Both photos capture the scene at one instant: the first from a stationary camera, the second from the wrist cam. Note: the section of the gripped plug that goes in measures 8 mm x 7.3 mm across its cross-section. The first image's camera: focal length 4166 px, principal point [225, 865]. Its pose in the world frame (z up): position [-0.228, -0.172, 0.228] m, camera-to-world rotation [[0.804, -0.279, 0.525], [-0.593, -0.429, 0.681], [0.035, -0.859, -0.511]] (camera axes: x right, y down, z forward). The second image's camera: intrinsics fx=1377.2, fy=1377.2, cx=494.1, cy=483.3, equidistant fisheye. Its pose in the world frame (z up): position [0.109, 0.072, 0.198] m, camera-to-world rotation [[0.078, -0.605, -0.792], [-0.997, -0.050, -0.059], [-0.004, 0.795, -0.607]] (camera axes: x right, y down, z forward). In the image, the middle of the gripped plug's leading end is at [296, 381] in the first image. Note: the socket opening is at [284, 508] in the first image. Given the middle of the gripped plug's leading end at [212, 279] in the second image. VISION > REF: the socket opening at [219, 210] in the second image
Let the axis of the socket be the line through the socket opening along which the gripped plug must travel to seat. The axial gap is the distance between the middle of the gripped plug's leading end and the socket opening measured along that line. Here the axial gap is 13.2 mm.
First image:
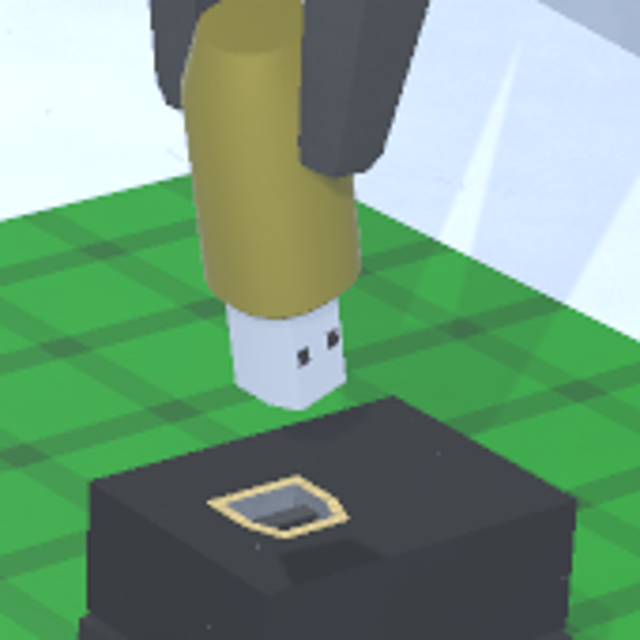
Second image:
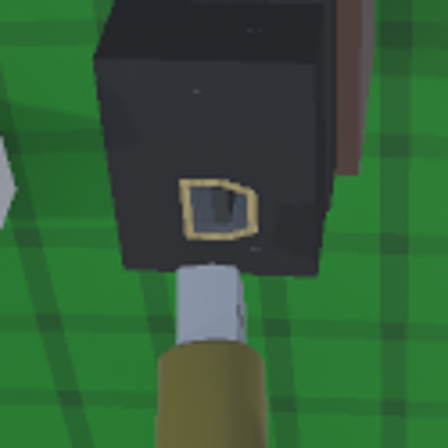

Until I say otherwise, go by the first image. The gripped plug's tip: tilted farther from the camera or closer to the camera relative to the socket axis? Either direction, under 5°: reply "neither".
farther

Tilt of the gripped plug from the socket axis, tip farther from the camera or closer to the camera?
farther

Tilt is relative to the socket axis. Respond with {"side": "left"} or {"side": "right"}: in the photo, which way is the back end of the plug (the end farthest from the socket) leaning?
{"side": "left"}

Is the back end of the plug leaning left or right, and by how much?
Left, 7°
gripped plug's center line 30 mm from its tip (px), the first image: [264, 104]
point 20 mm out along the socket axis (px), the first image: [293, 307]
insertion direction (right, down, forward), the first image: [-0.04, 0.86, 0.51]
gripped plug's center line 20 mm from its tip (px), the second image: [212, 422]
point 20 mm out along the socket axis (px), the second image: [196, 317]
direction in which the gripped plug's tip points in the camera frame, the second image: [-0.09, -0.92, 0.38]
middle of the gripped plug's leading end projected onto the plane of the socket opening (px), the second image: [226, 211]
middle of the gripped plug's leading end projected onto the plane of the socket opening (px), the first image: [289, 513]

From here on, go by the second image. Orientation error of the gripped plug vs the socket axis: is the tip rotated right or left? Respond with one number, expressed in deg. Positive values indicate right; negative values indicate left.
-9
